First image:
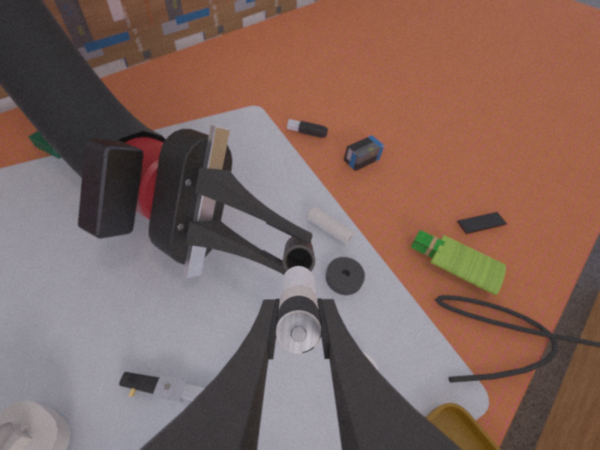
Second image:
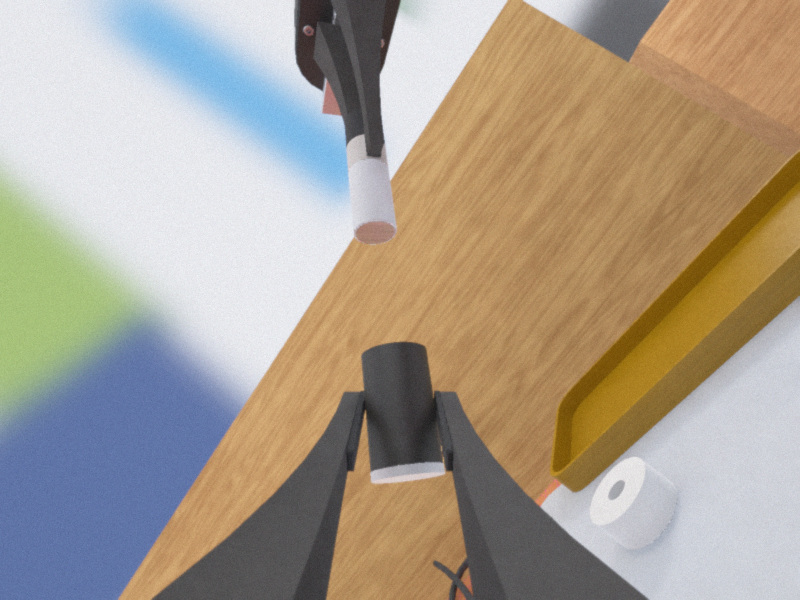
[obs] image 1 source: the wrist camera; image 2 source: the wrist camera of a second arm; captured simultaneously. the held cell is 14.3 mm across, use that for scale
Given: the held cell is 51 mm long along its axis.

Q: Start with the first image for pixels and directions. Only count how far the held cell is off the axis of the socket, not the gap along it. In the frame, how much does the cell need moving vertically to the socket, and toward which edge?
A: 1.8 mm, toward the bottom edge
